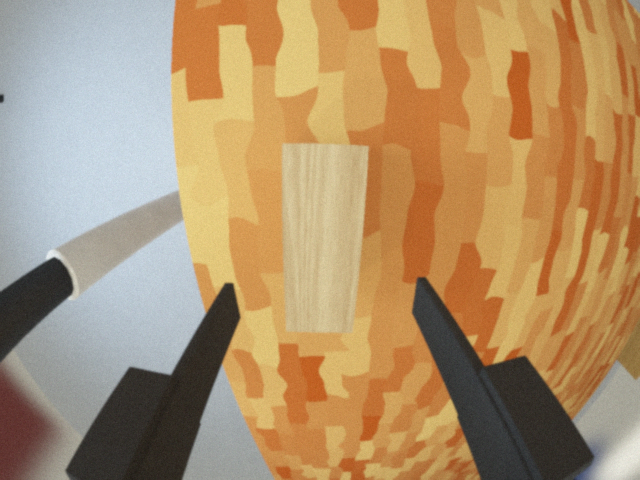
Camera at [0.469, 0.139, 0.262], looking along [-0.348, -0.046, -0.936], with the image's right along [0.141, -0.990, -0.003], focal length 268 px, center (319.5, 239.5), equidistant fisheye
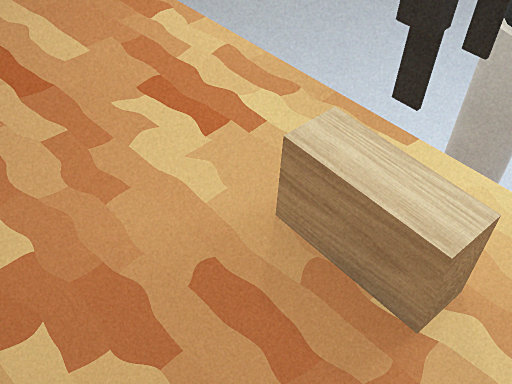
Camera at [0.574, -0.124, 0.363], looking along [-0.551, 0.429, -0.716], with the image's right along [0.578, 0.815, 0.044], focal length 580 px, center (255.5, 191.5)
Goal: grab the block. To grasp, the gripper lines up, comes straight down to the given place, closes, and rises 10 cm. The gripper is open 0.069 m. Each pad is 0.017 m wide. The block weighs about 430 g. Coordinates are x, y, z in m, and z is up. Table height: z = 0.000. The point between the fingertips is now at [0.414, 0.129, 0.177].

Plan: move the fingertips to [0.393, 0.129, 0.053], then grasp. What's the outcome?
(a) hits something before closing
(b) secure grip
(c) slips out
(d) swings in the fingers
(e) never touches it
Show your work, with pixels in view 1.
Open fingertips: [279, 239] and [361, 236]
Their height above the table: 0.053 m
Way in: clear.
The fingers overlap it by 0.034 m from their tips.
Width at the pads: 0.056 m
Once gripped, the pads press on it head-on.
Weight: about 430 g
Center of mass: [321, 231], 0.003 m horizontally from the middle of where it's gripped
The pads can hold that.
Answer: b

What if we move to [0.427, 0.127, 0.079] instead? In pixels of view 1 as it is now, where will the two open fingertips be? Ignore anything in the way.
[281, 208] and [378, 205]

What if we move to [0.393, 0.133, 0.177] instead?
[230, 336] and [390, 334]
